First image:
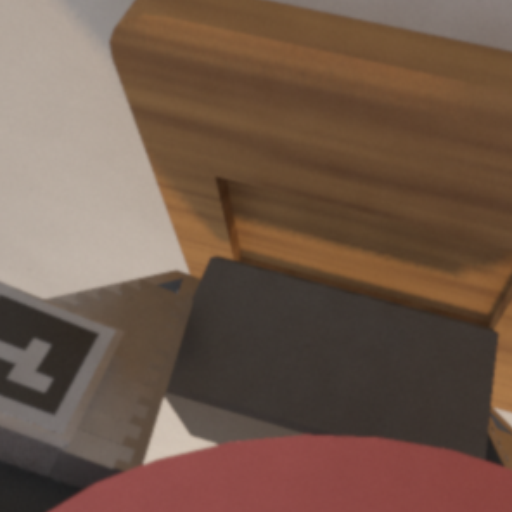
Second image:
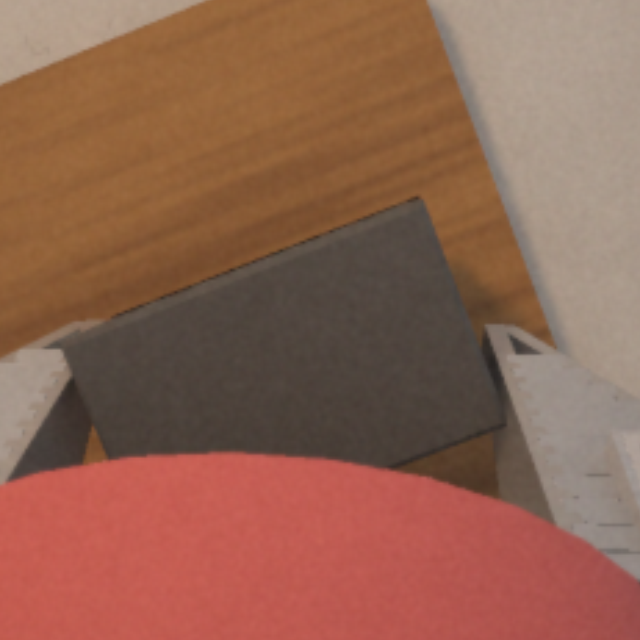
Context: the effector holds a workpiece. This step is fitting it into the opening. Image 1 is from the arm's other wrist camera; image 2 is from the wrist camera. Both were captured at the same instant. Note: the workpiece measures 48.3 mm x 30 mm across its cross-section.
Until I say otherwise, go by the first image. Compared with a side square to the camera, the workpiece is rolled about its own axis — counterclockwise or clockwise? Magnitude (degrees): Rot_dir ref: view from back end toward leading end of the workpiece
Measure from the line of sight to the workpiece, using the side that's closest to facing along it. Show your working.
Across its leading end, its midline runs from (227, 290) to (474, 357)
Square to the camera, that would run from (227, 287) to (473, 360)
So it's rolled about 3° counterclockwise
=> Counterclockwise, 3°

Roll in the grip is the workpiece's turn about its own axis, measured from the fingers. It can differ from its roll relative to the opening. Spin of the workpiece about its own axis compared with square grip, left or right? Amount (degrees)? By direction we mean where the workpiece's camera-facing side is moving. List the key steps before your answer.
Across its leading end, its midline runs from (227, 290) to (474, 357)
Square in the fingers, that would run from (231, 272) to (456, 370)
So it's rolled about 22° left
=> Left, 22°

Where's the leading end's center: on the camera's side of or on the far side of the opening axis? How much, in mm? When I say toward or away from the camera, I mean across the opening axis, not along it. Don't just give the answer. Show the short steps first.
Leading end at (348, 323), opening at (364, 264)
Gap along the axis ≈ 10.5 mm
Pushed straight in, it lands at (362, 271)
Its miss has a component of 7.3 px away from the camera
Scale that way ≈ 2.34 px/mm
Offset = 7.3 / 2.34 = 3.1 mm
=> Far side, 3.1 mm

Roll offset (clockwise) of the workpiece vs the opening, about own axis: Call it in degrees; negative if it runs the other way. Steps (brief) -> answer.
Across its leading end, its midline runs from (227, 290) to (474, 357)
Matched to the opening, that would run from (227, 290) to (474, 357)
So it's rolled about 0°
=> 0

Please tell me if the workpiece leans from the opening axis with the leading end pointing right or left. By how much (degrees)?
0°

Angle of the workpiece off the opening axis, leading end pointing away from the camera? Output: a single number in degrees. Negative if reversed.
0
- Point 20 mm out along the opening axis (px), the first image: (335, 370)
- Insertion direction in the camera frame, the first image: [0.25, -0.75, 0.61]
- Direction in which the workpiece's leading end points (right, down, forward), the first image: [0.25, -0.75, 0.61]
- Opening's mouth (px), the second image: (304, 358)
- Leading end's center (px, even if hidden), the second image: (295, 352)
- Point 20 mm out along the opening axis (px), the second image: (297, 385)
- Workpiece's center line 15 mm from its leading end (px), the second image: (287, 372)
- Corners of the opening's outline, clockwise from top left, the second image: (111, 316), (419, 195), (497, 400), (194, 515)
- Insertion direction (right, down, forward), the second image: [0.01, -0.08, 1.00]
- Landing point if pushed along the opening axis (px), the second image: (299, 340)
